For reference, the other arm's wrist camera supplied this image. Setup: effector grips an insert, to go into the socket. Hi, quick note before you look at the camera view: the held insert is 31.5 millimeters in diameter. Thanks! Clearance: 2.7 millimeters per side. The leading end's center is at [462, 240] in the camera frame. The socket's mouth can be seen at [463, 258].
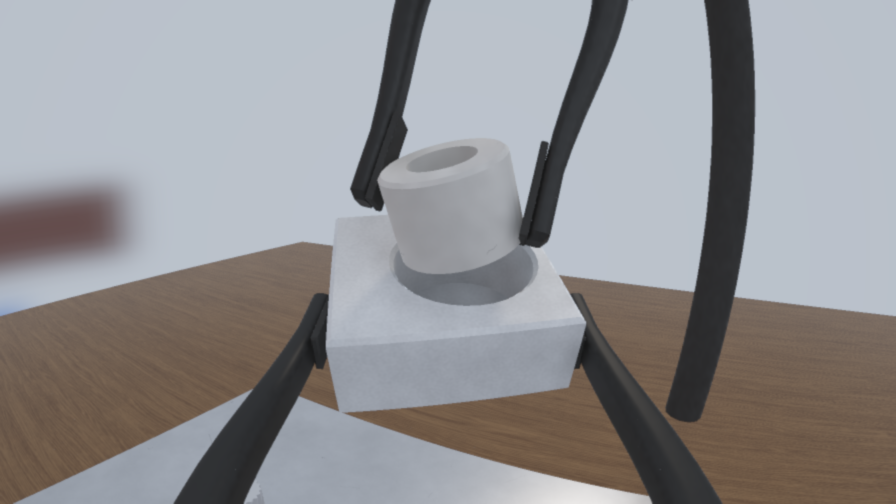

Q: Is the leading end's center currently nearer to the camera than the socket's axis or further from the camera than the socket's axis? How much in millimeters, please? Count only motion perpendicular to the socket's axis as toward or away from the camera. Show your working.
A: Leading end at [462, 240], socket at [463, 258]
Gap along the axis ≈ 7.1 mm
Pushed straight in, it lands at [461, 263]
Its miss has a component of 5.4 px nearer to the camera
Scale that way ≈ 2.14 px/mm
Offset = 5.4 / 2.14 = 2.5 mm
So: nearer, 2.5 mm

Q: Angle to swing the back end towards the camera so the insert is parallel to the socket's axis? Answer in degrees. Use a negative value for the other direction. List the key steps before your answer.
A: If it were straight, the insert would be seen about 59° from end-on
It's seen about 65° from end-on
Its back end leans 65 - 59 = 6° further from the camera, so its leading end points nearer to the camera
So: +6

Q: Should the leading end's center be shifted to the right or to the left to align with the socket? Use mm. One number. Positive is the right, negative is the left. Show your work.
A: Leading end at [462, 240], socket at [463, 258]
Gap along the axis ≈ 7.1 mm
Pushed straight in, it lands at [461, 263]
Its miss has a component of 2.1 px to the left
Scale that way ≈ 3.85 px/mm
Offset = 2.1 / 3.85 = 0.5 mm
So: +0.5

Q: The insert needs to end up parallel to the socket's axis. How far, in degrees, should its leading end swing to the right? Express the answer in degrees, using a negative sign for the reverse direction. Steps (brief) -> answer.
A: Leading end at [462, 240]
20 mm back along its center line: [443, 165]
If it were straight, that would be at [465, 165]
The difference has a component of 22.5 px to the left
At about 4.32 px/mm, that's 22.5 / 4.32 = 5.2 mm
Its back end leans asin(5.2 / 20) = 15° that way, so its leading end points to the right
So: -15

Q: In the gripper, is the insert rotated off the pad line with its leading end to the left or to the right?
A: right

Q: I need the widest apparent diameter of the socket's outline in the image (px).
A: 141 px

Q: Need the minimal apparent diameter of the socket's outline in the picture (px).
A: 78 px

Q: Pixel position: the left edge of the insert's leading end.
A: [402, 251]

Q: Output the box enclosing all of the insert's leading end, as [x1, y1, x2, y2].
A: [402, 212, 524, 273]

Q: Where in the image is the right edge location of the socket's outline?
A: [533, 261]

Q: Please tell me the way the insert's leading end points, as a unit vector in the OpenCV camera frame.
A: [0.23, 0.87, 0.44]

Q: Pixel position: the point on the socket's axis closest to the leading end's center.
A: [464, 235]

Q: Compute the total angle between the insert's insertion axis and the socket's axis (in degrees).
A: 16°

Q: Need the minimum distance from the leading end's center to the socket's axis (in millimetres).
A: 2.6 mm
